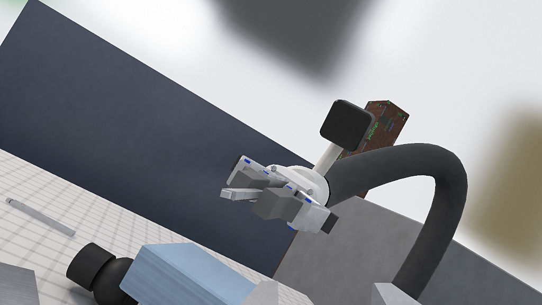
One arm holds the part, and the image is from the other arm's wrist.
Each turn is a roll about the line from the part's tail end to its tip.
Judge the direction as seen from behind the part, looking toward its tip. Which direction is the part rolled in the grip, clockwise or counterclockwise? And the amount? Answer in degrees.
19° clockwise

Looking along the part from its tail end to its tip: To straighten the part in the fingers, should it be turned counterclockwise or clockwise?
counterclockwise

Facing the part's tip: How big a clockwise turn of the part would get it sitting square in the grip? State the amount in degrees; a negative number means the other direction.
19
